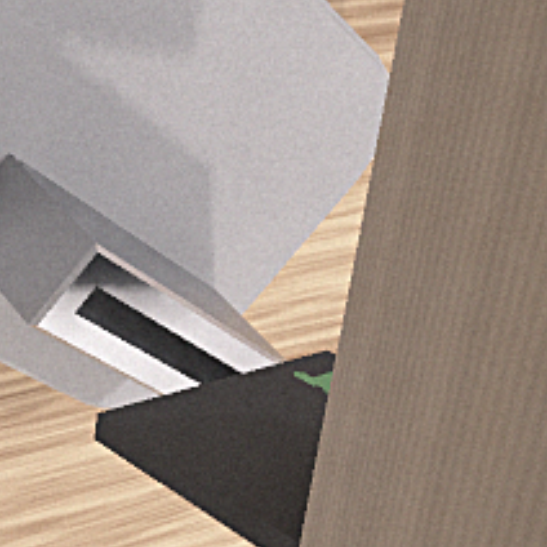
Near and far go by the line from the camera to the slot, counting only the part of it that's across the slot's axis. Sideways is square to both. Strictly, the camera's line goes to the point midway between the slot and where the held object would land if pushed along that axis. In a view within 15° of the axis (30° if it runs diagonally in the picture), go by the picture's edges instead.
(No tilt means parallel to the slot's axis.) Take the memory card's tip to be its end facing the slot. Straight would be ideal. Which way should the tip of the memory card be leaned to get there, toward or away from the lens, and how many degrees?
Toward the lens, 3°
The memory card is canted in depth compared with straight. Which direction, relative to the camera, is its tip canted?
Away from the camera
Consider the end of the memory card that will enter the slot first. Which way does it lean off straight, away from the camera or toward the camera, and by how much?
Away from the camera, 3°
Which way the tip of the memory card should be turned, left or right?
It should be turned to the right.
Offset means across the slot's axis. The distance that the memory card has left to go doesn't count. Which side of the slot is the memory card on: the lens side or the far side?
the lens side
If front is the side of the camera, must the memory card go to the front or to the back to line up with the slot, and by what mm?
To the back, 1 mm.
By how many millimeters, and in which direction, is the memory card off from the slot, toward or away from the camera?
1 mm toward the camera
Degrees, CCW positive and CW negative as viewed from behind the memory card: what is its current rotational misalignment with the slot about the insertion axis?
32°
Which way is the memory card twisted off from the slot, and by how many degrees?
Counterclockwise, 32°
